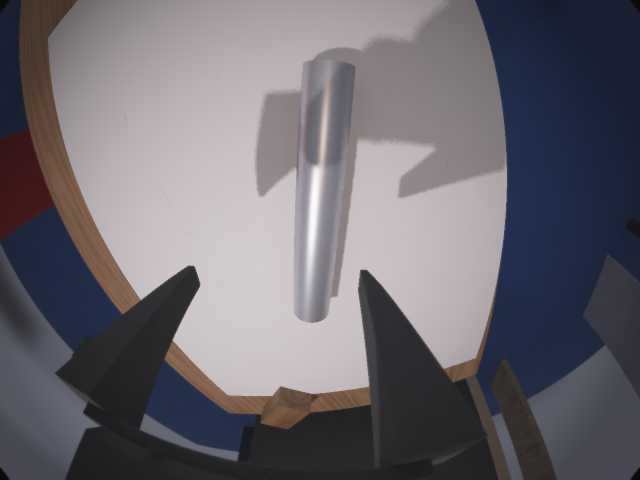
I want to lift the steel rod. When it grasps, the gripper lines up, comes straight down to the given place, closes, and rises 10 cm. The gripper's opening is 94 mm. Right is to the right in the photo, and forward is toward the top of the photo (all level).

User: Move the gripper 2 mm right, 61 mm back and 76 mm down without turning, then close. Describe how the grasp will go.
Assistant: It swings in the fingers, since they grip too far from its center of mass.
